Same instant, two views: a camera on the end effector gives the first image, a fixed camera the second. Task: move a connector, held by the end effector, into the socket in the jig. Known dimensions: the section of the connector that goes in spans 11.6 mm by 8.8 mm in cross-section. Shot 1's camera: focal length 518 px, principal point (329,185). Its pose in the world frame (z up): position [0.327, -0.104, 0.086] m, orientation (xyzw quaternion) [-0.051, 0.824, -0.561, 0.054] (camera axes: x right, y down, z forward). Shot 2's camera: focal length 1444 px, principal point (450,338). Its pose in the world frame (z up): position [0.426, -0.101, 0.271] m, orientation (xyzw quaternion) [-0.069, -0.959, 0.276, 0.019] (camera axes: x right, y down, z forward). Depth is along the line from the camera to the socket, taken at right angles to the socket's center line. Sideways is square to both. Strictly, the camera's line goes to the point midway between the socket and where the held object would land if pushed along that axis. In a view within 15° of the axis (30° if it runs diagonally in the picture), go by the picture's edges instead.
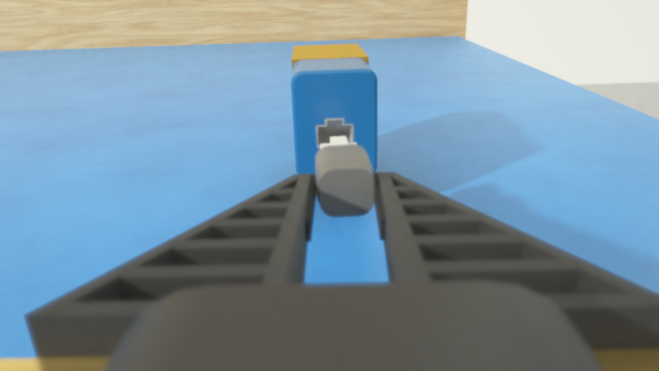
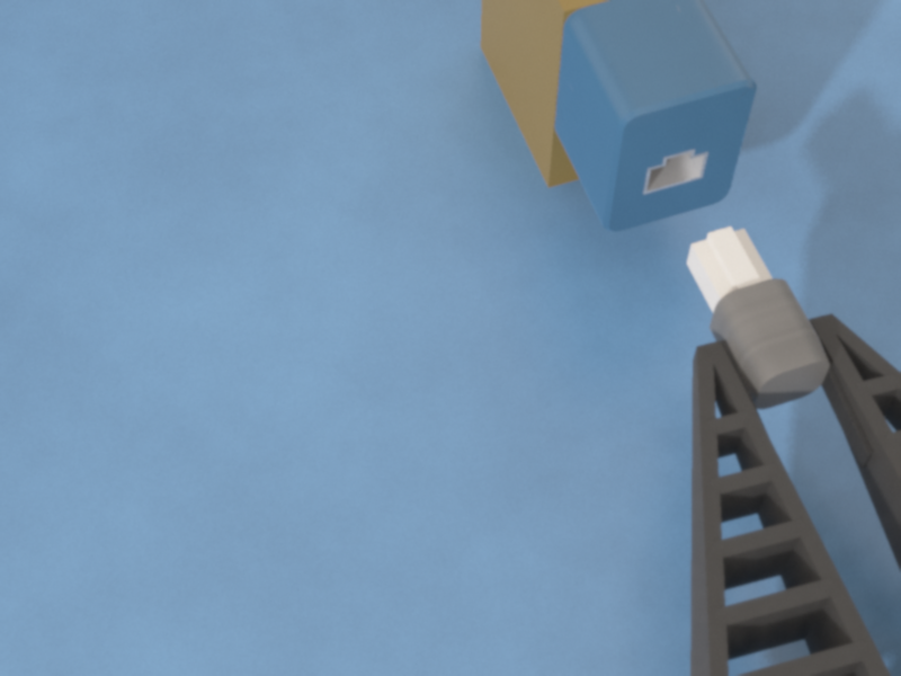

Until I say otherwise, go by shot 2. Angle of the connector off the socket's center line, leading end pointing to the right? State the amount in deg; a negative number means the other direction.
-0.2
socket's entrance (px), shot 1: (335,136)
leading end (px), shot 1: (338,152)
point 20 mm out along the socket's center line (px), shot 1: (338,153)
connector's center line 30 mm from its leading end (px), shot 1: (345,186)
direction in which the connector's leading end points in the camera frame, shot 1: [-0.05, -0.36, 0.93]
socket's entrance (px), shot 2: (675,173)
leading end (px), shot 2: (714,245)
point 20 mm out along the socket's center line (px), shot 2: (715,247)
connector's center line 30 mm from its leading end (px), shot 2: (781,365)
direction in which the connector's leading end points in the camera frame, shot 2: [-0.33, -0.80, 0.50]
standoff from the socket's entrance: 0.020 m
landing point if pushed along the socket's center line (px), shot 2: (675,173)
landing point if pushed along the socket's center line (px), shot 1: (335,136)
